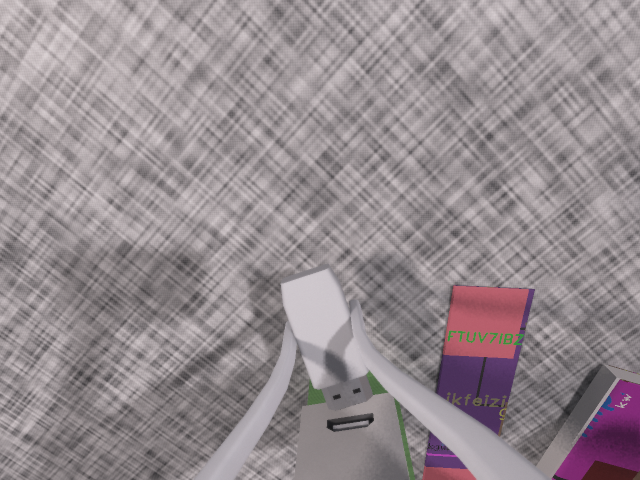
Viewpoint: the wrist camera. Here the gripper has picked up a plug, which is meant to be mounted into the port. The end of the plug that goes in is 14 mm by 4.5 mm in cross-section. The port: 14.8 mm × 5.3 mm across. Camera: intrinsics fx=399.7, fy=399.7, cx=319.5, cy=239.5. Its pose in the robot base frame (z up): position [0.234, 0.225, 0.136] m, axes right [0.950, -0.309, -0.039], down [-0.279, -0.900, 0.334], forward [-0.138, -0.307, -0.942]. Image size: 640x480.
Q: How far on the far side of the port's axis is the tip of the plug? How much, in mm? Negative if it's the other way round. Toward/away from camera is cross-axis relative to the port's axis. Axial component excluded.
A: -0.4
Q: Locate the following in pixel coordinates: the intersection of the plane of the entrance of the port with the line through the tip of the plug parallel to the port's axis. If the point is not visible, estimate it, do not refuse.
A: (355, 422)
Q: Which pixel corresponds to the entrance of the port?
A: (350, 422)
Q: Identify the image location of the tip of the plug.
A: (350, 402)
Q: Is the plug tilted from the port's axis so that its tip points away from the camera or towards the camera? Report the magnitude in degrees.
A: towards, 10°
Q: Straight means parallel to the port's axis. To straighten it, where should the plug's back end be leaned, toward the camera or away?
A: It should be leaned toward the camera.
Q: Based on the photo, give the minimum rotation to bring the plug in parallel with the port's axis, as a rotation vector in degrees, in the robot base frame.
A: [9, -1, -6]
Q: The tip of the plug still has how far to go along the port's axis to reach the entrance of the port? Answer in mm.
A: 7.7 mm
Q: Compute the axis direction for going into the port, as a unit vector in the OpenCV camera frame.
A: [0.23, 0.92, 0.32]
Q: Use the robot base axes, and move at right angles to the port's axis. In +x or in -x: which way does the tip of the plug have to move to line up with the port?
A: -x
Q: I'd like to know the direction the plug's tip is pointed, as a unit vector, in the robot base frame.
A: [0.03, -0.99, 0.16]
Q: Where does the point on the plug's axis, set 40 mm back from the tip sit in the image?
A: (307, 280)
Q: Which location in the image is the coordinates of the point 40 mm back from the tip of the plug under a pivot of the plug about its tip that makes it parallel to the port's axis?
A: (321, 284)
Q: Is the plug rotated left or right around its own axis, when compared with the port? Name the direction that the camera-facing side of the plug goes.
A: right
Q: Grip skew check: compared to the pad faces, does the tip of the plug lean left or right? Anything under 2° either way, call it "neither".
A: neither
